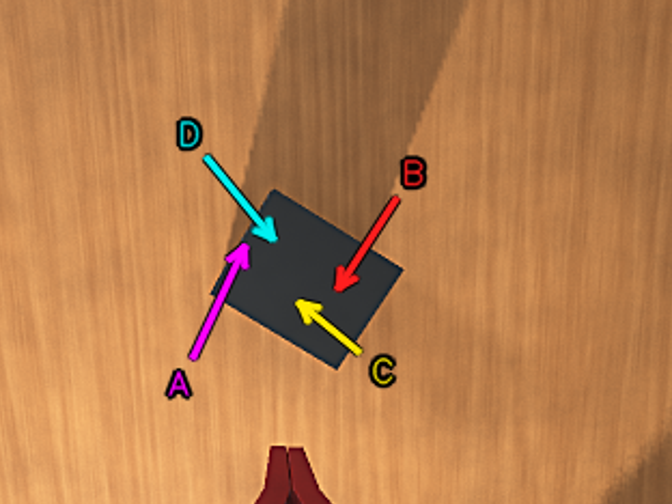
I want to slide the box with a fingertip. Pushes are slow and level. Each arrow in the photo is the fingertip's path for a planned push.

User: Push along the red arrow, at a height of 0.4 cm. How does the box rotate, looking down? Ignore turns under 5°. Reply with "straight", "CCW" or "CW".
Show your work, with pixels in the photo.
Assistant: The push goes from [396, 199] to [338, 287].
In the photo, it goes mostly down.
The center of mass is at [299, 270]. Projected to the push's height, it's at [294, 263].
The push's line passes right of the center of mass.
Pushing down, right of the center of mass, turns it clockwise.
Answer: CW
